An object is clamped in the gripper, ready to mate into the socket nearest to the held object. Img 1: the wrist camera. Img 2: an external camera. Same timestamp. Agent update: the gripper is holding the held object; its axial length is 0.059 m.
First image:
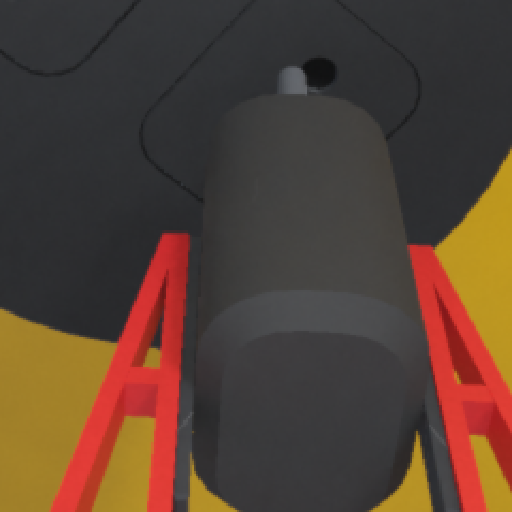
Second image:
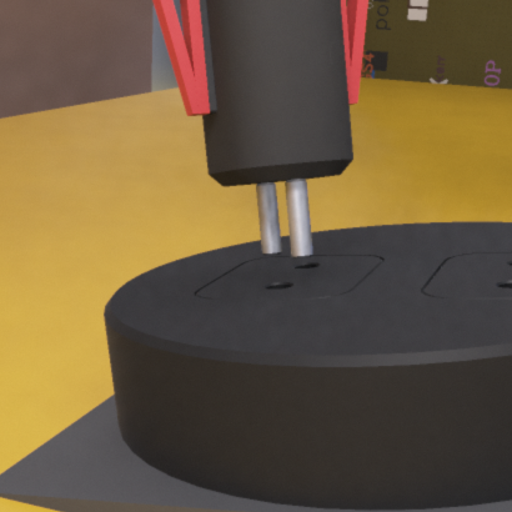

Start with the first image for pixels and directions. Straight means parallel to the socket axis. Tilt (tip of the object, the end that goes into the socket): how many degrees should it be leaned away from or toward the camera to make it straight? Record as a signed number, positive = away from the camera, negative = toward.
6°
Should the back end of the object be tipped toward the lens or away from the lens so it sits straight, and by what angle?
Toward the lens, 6°
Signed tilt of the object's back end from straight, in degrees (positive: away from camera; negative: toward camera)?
+6°
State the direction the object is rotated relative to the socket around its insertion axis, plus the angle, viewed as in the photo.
counterclockwise, 39°
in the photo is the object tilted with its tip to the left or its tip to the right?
right
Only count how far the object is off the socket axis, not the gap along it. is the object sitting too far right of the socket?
yes
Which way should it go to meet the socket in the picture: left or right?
Left
